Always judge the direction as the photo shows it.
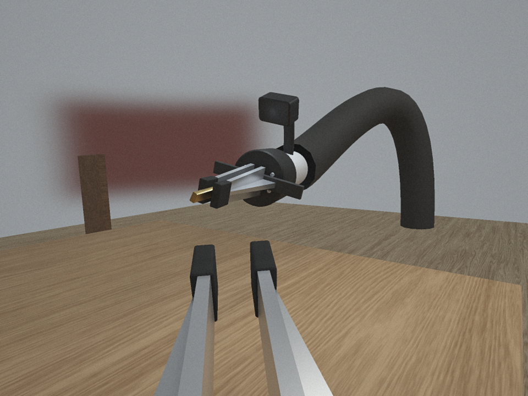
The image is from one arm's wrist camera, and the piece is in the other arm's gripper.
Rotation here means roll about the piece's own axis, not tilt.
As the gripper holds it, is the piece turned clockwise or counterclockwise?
clockwise
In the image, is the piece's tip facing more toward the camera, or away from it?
toward
